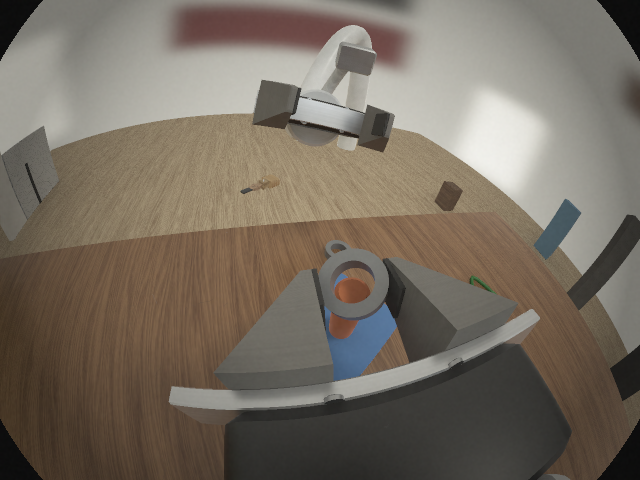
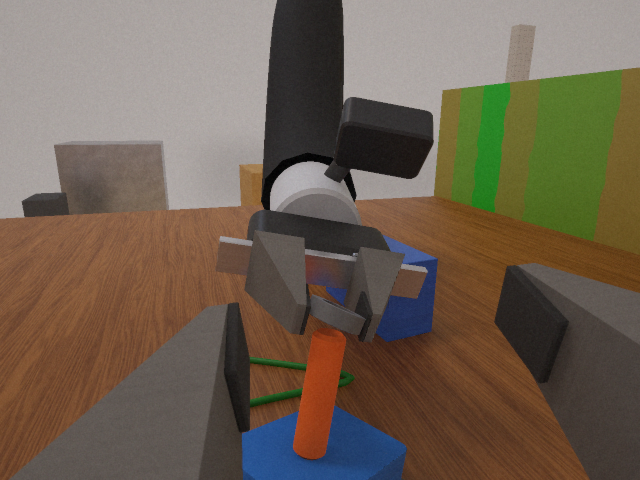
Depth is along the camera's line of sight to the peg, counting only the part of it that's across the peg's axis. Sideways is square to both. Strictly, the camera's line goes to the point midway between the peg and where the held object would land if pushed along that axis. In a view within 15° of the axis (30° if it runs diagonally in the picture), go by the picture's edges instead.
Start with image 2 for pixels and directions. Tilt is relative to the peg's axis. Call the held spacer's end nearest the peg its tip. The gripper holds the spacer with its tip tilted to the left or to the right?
The tip is tilted to the left.
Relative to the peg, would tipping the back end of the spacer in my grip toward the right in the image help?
No
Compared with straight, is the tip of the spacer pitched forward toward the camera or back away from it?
The tip is pitched forward toward the camera.
